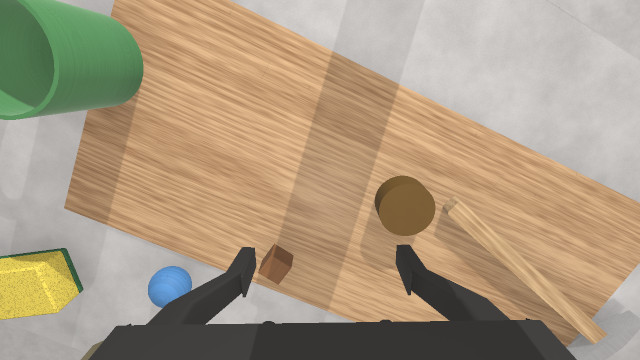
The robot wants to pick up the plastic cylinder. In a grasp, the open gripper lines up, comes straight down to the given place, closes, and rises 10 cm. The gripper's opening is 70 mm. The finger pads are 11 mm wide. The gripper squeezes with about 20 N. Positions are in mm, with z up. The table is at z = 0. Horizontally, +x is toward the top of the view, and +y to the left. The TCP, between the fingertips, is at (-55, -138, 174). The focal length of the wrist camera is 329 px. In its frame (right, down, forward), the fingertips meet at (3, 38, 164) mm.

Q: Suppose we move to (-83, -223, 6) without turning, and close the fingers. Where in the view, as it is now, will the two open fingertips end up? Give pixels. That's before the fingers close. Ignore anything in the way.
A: (373, 195) and (443, 193)

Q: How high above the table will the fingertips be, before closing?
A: 6 mm

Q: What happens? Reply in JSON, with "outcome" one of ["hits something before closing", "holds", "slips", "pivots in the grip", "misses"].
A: {"outcome": "holds"}

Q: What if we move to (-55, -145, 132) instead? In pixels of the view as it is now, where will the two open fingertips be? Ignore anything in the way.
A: (279, 222) and (392, 220)

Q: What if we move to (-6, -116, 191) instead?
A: (188, 172) and (360, 168)

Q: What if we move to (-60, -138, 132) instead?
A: (269, 228) and (381, 227)

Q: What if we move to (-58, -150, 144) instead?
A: (286, 235) and (405, 233)
